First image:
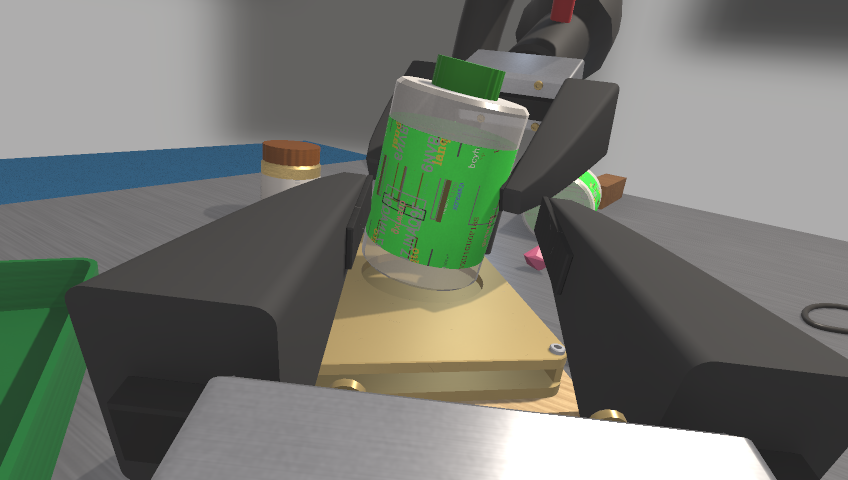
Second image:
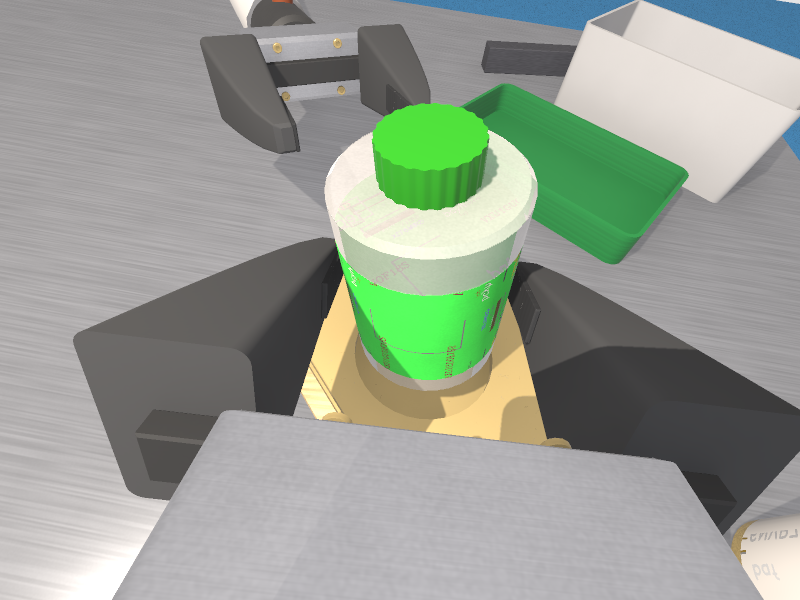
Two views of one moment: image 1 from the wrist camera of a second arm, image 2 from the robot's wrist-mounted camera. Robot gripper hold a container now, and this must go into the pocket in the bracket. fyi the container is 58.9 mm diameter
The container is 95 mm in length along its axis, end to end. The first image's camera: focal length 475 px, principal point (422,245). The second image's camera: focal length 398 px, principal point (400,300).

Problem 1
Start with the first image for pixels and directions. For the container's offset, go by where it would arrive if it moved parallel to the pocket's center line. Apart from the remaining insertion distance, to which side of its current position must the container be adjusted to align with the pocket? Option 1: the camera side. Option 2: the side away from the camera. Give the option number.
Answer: 2
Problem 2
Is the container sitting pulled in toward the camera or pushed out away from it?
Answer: Pulled in toward the camera, 5.5 mm.
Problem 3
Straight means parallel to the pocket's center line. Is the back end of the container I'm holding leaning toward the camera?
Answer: Yes.
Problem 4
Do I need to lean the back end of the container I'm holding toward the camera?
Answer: No.
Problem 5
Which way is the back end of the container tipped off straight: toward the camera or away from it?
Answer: The back end is tipped toward the camera.
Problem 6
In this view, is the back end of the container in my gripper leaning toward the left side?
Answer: No
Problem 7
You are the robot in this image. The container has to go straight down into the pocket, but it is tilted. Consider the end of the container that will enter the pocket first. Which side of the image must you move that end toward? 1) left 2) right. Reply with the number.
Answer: 2
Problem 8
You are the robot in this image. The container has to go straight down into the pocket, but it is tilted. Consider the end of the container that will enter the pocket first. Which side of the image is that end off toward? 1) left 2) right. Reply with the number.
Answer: 1
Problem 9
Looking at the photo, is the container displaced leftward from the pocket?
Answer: Yes
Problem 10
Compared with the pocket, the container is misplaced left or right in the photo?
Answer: Left
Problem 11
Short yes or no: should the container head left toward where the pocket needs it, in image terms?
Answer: No
